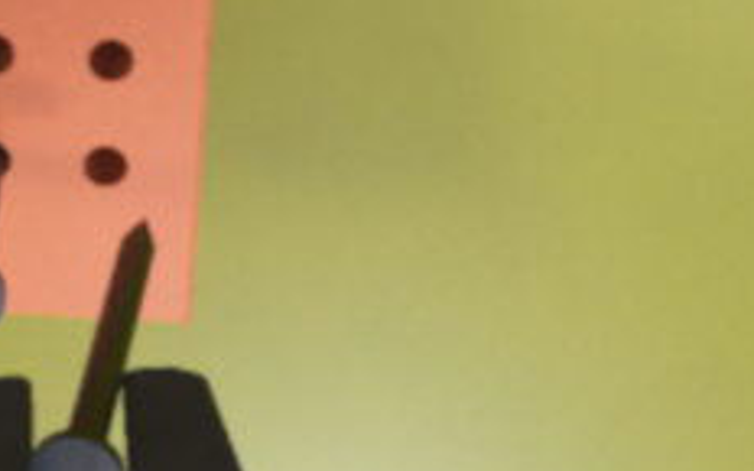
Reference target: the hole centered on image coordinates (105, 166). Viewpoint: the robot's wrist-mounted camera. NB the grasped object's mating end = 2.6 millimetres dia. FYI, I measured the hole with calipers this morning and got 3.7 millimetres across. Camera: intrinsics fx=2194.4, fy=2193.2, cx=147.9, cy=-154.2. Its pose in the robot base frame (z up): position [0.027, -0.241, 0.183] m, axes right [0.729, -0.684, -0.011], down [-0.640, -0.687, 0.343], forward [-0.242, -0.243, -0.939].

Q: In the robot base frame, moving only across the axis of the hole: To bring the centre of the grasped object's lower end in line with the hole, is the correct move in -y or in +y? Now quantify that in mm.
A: 0 mm
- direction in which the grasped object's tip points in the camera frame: [0.13, -0.34, 0.93]
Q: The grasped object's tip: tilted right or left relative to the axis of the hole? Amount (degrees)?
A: right, 7 degrees
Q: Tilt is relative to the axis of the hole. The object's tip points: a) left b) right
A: b
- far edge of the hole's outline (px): [104, 187]
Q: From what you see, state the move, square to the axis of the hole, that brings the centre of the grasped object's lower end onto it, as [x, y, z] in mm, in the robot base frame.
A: [-4.3, 0.2, 0.0]
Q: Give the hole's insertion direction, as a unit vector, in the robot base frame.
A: [0.00, 0.00, -1.00]
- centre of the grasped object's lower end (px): [144, 219]
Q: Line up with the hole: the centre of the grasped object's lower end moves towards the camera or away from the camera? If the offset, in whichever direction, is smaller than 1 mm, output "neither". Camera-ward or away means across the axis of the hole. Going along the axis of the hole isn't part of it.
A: away
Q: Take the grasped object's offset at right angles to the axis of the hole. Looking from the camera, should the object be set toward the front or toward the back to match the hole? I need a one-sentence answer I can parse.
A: It should be set toward the back.
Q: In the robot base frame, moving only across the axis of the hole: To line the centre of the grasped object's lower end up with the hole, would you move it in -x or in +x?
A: -x
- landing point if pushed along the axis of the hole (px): [146, 135]
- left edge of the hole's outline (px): [82, 165]
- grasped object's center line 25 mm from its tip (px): [91, 421]
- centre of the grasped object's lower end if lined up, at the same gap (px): [100, 253]
